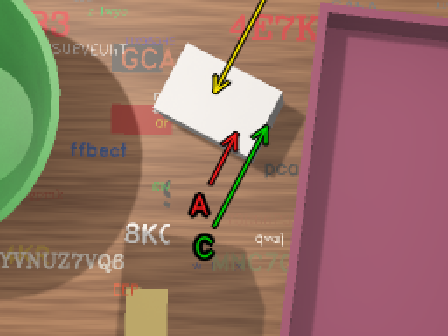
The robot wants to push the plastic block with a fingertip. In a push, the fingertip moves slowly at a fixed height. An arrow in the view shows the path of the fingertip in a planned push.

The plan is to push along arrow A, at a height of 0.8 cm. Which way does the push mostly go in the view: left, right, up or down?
up

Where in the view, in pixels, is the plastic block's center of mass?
[221, 105]

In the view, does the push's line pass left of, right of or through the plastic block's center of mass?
Right of it

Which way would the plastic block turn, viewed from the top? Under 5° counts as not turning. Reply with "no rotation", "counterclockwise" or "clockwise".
counterclockwise
